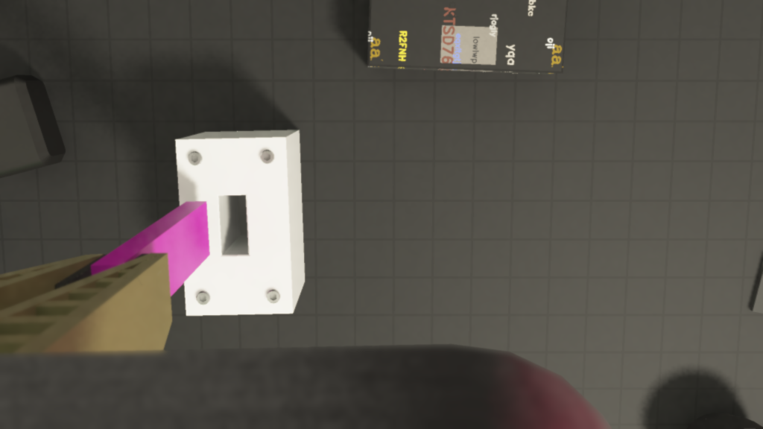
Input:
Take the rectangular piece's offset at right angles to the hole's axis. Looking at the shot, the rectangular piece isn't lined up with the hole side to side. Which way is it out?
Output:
Left
